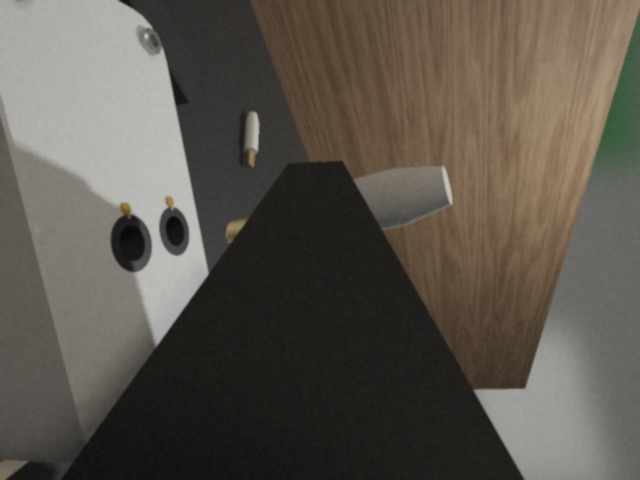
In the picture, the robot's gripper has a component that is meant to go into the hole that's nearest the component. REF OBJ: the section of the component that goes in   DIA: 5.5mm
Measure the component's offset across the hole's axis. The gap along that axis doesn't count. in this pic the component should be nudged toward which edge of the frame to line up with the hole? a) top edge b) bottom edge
a
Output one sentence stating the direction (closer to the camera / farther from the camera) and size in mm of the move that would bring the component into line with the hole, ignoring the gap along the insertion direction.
Move it 1.2 mm farther from the camera.
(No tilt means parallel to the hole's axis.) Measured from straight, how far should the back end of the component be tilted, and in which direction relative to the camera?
10°, away from the camera
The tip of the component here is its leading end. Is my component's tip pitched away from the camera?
Yes.
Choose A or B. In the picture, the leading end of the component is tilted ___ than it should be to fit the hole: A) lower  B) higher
A
